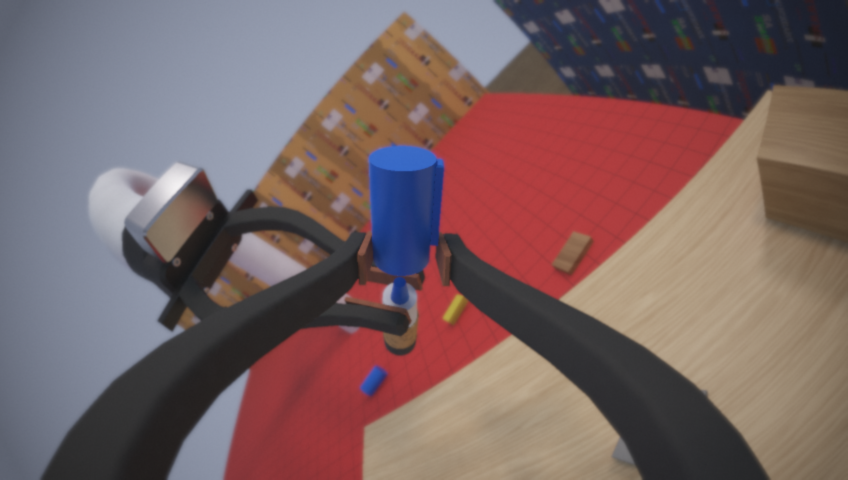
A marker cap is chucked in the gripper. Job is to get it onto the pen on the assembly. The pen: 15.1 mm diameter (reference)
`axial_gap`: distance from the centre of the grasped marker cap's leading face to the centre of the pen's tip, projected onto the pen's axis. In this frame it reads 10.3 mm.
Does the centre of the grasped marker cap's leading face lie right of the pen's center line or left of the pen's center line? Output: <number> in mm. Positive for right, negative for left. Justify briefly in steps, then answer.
Leading end at x=401, y=257, pen at x=399, y=282
Gap along the axis ≈ 10.3 mm
Pushed straight on, it lands at x=401, y=273
Its miss has a component of 1.6 px right
Scale that way ≈ 2.68 px/mm
Offset = 1.6 / 2.68 = 0.6 mm
Answer: 0.6
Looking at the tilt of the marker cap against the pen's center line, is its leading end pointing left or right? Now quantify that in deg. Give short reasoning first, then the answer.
Leading end at x=401, y=257
30 mm back along its center line: x=402, y=180
If it were straight, that would be at x=402, y=196
The difference has a component of 0.1 px left
At about 3.43 px/mm, that's 0.1 / 3.43 = 0.0 mm
Its rear end leans asin(0.0 / 30) = 0° that way
Answer: 0°
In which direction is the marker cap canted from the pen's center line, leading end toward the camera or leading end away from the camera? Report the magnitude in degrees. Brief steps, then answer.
Leading end at x=401, y=257
30 mm back along its center line: x=402, y=180
If it were straight, that would be at x=402, y=196
The difference has a component of 19.8 px away from the camera
At about 2.36 px/mm, that's 19.8 / 2.36 = 8.4 mm
Its rear end leans asin(8.4 / 30) = 16° that way, so its leading end points toward the camera
Answer: Toward, 16°
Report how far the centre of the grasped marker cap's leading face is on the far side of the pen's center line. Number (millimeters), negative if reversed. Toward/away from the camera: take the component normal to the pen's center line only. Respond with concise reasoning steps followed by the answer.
Leading end at x=401, y=257, pen at x=399, y=282
Gap along the axis ≈ 10.3 mm
Pushed straight on, it lands at x=401, y=273
Its miss has a component of 8.9 px away from the camera
Scale that way ≈ 2.29 px/mm
Offset = 8.9 / 2.29 = 3.9 mm
Answer: 3.9
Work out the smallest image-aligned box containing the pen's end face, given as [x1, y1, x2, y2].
[393, 277, 405, 287]
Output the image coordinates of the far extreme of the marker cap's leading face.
x=401, y=240
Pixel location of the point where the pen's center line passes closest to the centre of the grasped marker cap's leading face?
x=399, y=266
